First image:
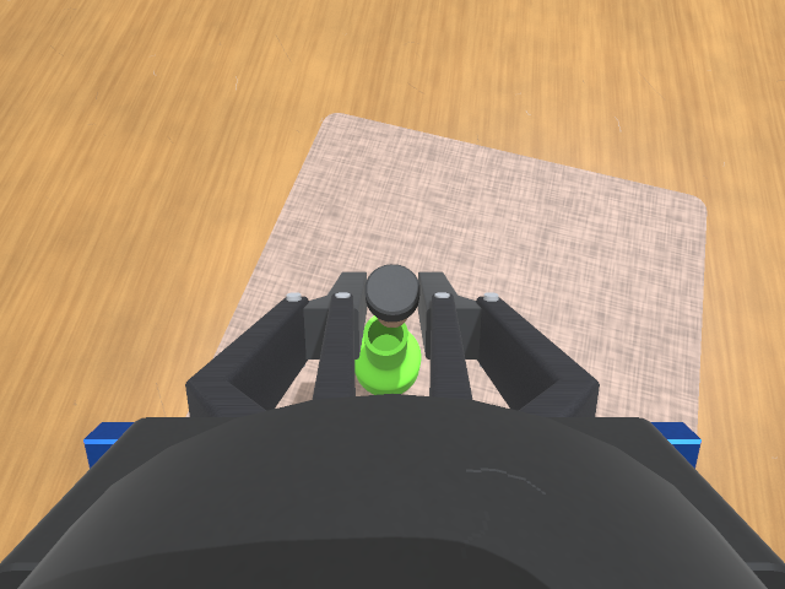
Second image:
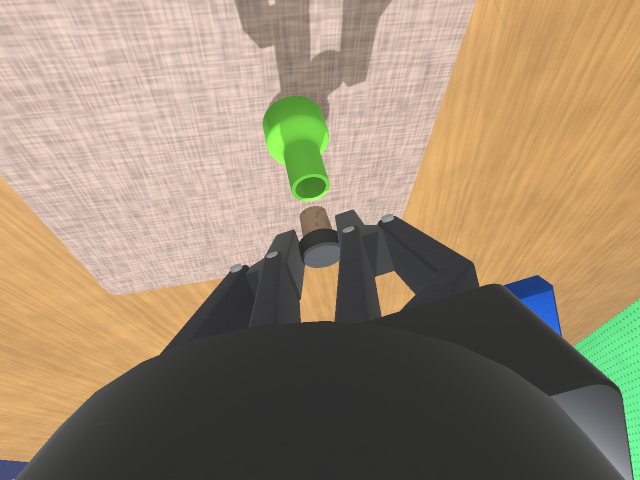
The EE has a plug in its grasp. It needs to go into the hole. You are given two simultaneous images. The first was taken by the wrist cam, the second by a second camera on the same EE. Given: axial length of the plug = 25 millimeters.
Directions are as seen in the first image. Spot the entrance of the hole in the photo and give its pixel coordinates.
x=385, y=333
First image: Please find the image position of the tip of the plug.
x=392, y=312
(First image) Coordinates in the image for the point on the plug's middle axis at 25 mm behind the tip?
x=392, y=288
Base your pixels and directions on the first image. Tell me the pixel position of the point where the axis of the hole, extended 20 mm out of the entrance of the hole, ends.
x=385, y=318
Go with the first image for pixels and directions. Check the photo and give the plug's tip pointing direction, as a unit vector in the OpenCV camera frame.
[0.00, 0.40, 0.92]
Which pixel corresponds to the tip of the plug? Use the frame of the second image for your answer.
x=312, y=214
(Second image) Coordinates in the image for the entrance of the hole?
x=310, y=188
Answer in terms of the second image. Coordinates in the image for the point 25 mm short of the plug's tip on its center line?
x=323, y=256
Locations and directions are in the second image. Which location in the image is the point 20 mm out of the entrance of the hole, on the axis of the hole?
x=319, y=218
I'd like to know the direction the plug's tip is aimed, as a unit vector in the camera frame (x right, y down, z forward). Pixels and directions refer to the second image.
[-0.21, -0.81, 0.55]
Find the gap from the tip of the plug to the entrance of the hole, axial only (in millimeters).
13 mm
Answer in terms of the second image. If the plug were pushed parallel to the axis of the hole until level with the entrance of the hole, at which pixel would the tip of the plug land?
x=308, y=196
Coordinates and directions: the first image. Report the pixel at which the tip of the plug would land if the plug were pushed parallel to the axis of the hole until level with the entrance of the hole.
x=392, y=322
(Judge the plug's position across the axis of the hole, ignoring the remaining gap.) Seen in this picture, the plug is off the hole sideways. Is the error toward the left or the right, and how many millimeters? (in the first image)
Toward the right, 3 mm
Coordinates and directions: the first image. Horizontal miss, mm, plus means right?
3 mm
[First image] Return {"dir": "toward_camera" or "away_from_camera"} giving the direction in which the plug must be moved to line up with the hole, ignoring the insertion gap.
{"dir": "toward_camera"}
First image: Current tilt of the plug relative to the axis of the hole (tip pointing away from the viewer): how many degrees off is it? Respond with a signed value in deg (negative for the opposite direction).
0
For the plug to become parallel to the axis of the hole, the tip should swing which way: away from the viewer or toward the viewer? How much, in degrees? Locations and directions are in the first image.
0°
